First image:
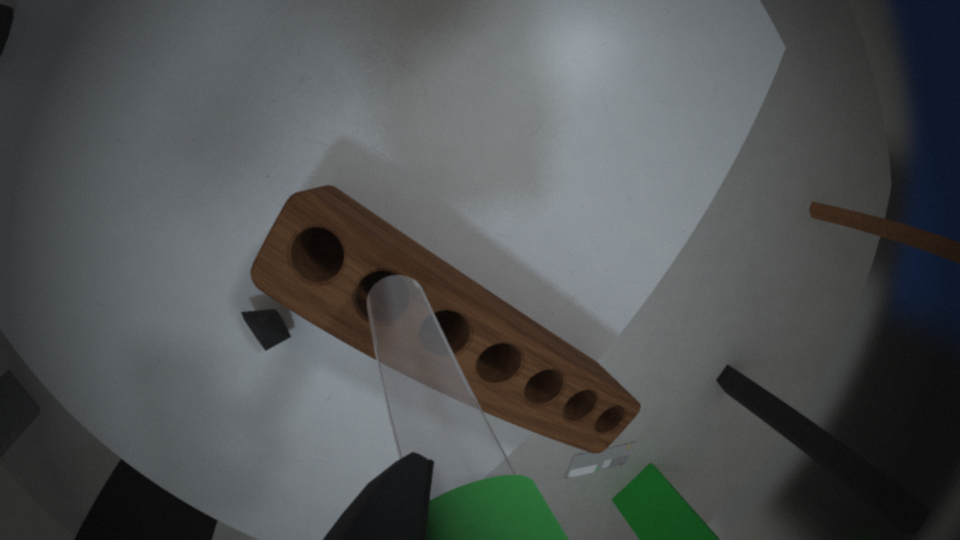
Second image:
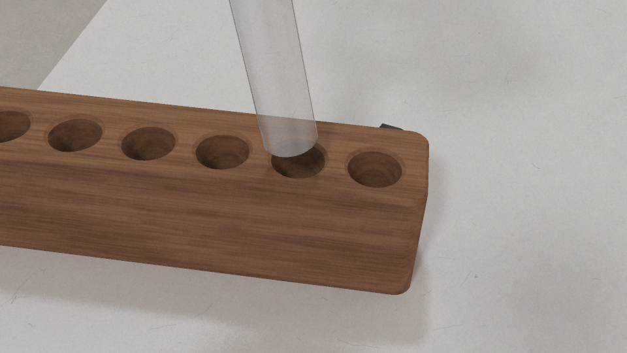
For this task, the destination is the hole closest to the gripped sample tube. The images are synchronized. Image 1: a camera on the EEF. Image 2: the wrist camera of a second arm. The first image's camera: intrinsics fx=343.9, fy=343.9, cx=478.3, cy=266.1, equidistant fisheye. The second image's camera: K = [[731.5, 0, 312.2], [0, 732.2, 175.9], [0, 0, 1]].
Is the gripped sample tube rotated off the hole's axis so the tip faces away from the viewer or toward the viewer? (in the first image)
Toward
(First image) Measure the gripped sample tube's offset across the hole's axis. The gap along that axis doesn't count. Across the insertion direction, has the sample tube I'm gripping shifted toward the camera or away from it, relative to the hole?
It has shifted toward the camera.
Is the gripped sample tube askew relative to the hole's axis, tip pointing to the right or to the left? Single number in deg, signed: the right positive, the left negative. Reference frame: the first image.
-8
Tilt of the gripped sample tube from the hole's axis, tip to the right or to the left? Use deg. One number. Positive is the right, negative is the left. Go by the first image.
-8
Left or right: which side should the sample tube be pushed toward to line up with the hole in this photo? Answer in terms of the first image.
left
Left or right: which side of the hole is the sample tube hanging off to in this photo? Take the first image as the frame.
right
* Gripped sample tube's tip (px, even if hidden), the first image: (395, 300)
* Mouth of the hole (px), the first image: (382, 298)
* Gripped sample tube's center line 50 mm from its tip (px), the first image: (433, 412)
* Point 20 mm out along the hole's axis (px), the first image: (381, 320)
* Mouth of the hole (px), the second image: (298, 157)
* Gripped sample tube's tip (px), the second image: (291, 142)
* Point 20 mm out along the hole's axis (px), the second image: (299, 115)
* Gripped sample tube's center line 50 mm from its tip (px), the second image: (263, 14)
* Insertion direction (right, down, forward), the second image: [-0.03, 0.74, 0.67]
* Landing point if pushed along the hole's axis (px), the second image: (290, 167)
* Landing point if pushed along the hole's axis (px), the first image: (395, 288)
